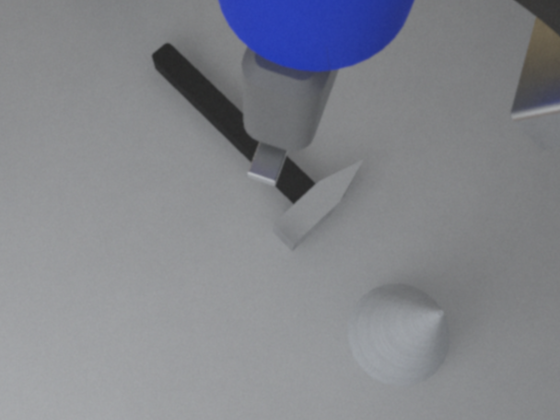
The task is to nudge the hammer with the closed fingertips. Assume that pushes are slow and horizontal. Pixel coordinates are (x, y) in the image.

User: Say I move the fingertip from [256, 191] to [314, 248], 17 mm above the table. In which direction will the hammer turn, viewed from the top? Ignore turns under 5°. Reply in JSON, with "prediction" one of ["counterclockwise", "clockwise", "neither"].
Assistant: {"prediction": "counterclockwise"}
